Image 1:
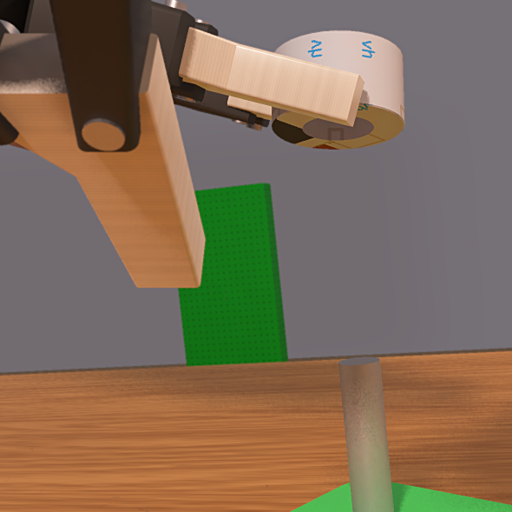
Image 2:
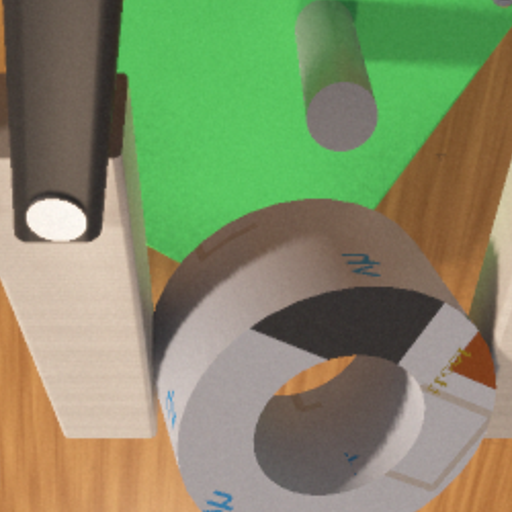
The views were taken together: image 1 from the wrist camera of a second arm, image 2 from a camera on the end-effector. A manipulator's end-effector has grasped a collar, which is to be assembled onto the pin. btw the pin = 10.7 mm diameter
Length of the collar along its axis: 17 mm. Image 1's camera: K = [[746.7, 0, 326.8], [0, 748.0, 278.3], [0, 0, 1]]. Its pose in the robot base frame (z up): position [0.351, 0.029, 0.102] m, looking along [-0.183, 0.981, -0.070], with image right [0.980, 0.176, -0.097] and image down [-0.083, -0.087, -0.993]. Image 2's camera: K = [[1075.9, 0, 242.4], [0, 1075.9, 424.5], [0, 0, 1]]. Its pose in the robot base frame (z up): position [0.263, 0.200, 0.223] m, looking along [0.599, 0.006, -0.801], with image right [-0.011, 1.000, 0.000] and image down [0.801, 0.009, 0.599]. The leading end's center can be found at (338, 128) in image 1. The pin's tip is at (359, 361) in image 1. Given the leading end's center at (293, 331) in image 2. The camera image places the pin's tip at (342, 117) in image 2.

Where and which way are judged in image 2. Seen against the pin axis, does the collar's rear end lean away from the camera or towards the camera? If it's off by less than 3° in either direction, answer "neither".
away
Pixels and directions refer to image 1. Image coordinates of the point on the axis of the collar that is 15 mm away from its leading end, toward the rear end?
(337, 68)
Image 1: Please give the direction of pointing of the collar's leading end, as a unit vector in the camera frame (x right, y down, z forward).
[0.01, 0.99, -0.15]
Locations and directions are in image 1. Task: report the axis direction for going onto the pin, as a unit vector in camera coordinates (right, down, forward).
[0.10, 0.99, 0.07]
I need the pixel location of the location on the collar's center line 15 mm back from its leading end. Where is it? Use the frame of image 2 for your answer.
(334, 417)
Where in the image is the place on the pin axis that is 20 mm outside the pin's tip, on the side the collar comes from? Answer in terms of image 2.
(353, 172)
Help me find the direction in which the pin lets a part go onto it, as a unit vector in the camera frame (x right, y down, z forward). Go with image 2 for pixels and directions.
[0.00, -0.60, 0.80]
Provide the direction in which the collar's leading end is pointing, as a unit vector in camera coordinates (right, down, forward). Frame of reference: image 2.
[-0.23, -0.62, 0.75]
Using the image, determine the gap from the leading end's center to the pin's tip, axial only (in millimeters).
57.6 mm
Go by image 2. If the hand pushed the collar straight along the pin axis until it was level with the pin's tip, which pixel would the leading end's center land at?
(279, 128)
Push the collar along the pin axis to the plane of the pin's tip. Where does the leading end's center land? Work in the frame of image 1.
(360, 368)
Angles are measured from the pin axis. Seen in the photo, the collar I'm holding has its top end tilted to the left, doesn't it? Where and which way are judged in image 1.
No
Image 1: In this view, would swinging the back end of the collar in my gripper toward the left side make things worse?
No
